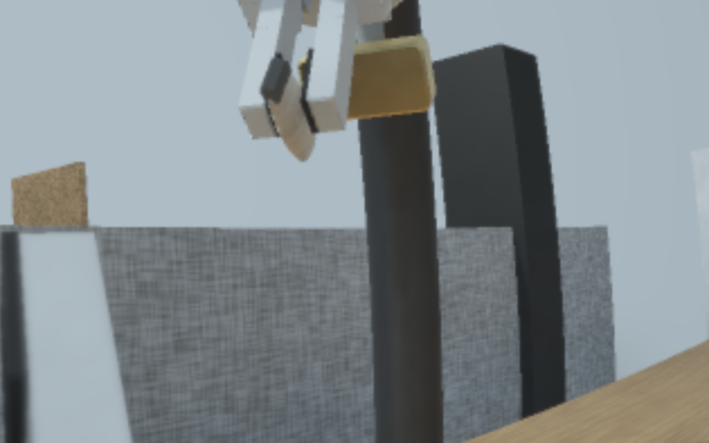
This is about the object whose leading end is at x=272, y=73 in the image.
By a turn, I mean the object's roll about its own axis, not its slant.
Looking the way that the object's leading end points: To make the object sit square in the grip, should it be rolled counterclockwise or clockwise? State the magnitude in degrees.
Clockwise, 20°

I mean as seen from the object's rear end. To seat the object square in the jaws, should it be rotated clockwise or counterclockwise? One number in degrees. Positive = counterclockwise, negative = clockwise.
-20

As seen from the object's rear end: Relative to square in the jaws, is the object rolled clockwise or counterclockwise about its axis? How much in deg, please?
Counterclockwise, 20°
